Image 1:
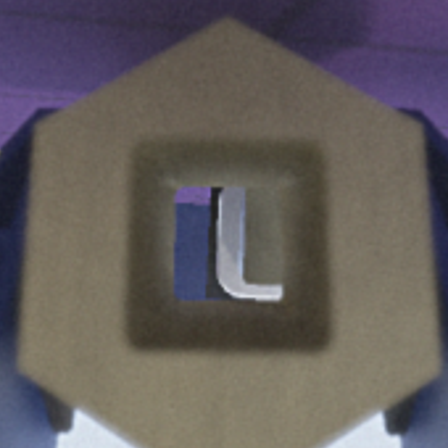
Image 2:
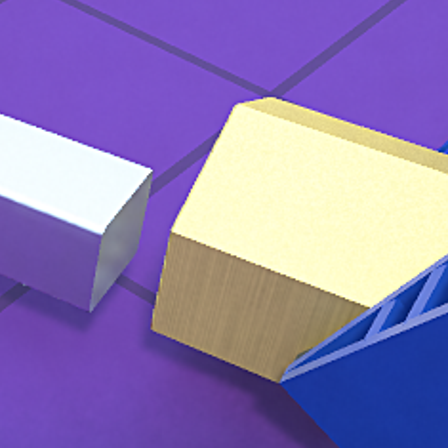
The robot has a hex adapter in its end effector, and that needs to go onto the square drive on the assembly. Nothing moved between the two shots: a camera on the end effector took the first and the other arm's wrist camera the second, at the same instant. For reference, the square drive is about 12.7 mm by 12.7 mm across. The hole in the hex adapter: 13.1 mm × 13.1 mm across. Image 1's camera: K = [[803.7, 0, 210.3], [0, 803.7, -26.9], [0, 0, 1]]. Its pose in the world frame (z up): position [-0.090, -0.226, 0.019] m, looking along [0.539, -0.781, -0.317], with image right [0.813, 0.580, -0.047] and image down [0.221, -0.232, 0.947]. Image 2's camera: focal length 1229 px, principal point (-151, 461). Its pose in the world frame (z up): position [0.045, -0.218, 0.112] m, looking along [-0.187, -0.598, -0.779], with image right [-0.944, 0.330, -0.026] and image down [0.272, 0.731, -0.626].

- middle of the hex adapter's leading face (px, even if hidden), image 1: (227, 242)
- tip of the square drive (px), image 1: (292, 235)
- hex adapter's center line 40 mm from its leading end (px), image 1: (227, 242)
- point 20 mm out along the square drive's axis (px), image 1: (306, 233)
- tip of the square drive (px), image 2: (120, 242)
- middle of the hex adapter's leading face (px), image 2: (208, 212)
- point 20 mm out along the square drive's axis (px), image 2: (290, 308)
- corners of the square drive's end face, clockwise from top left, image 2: (154, 166), (136, 252), (88, 315), (103, 230)
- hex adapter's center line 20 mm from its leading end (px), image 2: (382, 276)
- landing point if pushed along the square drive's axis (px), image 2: (155, 192)
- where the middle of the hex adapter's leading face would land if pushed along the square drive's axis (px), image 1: (227, 242)
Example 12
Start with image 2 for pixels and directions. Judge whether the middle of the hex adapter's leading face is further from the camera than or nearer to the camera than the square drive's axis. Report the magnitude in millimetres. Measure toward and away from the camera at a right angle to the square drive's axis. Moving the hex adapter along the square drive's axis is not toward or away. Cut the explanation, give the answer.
further, 5 mm
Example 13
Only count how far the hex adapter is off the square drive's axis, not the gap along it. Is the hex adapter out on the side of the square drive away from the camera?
Yes
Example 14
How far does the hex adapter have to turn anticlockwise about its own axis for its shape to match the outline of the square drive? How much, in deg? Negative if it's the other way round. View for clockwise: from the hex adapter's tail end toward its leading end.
-2.5
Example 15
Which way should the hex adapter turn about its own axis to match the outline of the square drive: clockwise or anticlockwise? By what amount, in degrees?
clockwise, 2.5 degrees
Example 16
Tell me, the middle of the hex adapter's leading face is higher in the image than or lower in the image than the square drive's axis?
higher
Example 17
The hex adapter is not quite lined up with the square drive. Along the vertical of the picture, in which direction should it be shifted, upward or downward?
Downward
